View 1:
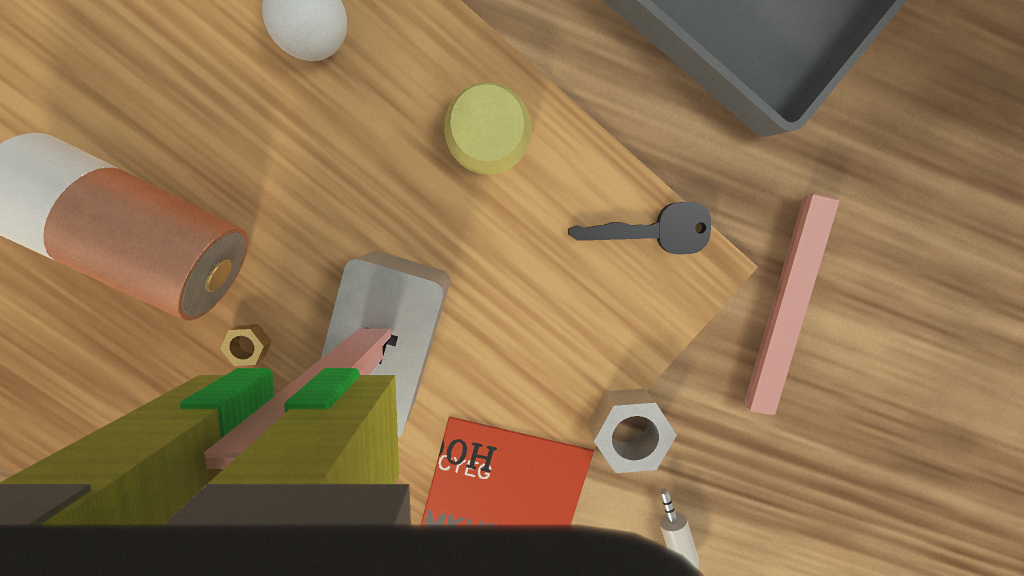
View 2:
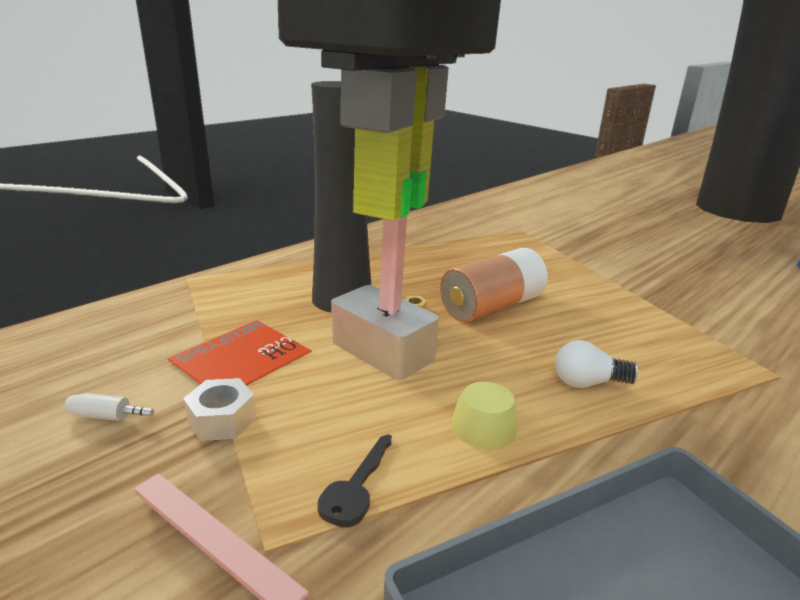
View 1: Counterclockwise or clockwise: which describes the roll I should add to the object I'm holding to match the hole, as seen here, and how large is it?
Clockwise, 17°.

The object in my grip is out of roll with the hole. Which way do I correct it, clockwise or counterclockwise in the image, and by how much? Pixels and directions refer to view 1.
Clockwise, by 17°.

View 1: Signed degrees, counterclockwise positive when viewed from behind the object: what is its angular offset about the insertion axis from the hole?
+17

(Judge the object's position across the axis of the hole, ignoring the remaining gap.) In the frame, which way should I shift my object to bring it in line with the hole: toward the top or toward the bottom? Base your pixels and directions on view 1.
bottom

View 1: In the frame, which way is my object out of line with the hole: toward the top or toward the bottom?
top

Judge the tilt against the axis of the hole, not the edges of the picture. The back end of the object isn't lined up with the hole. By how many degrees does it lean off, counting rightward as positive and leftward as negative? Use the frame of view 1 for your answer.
-2°

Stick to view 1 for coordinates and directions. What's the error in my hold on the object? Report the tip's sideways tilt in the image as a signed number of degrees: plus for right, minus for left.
2°
